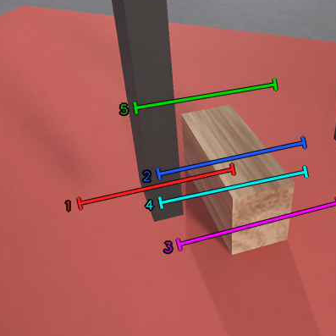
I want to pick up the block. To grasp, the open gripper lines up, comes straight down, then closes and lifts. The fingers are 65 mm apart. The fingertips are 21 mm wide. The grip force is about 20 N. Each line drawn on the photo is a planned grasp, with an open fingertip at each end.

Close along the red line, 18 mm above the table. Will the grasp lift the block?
No.
